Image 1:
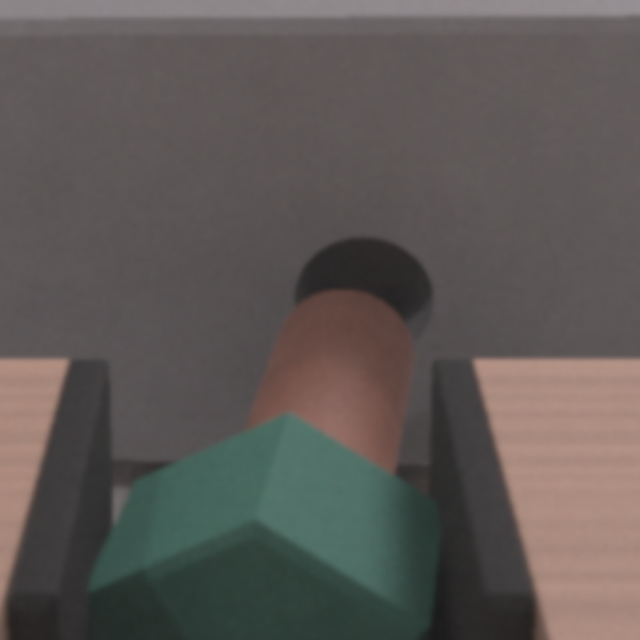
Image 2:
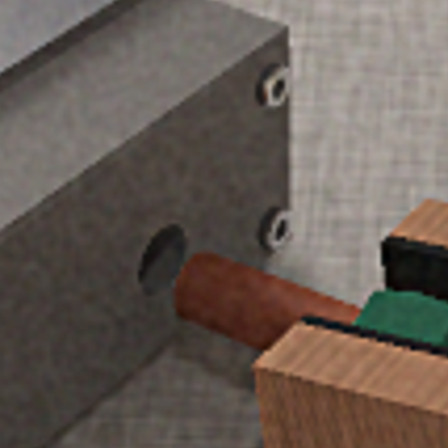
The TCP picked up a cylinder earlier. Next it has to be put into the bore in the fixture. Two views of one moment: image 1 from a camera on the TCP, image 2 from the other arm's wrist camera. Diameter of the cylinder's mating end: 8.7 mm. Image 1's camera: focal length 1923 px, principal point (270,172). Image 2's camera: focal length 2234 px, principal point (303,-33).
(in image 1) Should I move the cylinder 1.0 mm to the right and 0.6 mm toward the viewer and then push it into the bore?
Not yet. Tilt the cylinder's back end 4° to the right and 7° away from the viewer, pivoting on its leading end. Then make that move, and push it straight in.
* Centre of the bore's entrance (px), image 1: (363,299)
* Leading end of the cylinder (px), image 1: (345,354)
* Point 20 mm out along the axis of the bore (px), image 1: (355,467)
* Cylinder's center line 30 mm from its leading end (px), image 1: (280,596)
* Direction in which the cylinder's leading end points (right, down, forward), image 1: [0.14, -0.30, 0.94]
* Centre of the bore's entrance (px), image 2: (162,260)
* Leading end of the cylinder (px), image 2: (198,286)
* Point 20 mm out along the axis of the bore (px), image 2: (295,319)
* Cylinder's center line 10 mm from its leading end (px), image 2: (261,310)
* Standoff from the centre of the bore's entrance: 6.3 mm
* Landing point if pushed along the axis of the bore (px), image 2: (157,268)
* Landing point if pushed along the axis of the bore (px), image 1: (348,306)
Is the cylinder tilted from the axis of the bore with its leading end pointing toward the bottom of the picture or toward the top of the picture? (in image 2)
Down
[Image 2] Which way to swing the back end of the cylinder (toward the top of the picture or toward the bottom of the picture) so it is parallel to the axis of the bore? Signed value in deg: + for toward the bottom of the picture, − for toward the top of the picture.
2
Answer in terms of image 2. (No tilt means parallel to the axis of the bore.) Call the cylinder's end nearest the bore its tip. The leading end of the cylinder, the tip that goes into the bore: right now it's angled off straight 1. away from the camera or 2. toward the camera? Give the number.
1
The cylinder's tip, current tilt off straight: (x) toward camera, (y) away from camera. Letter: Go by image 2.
y
